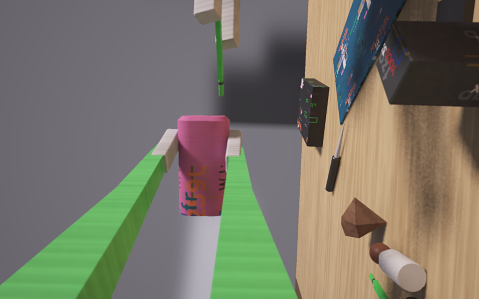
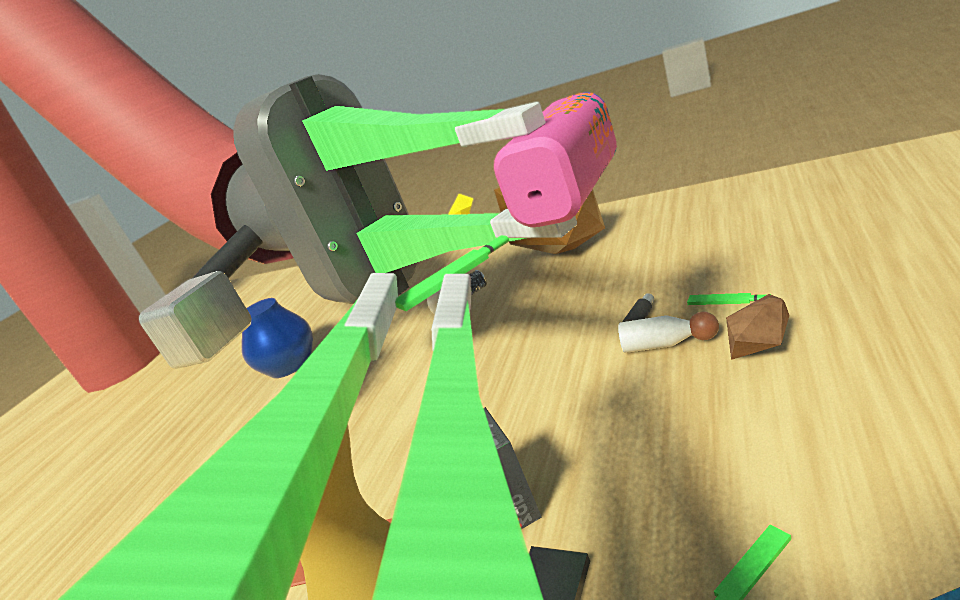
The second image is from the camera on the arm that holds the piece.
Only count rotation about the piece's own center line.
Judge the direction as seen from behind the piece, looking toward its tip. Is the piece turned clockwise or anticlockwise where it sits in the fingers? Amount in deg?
Anticlockwise, 28 deg
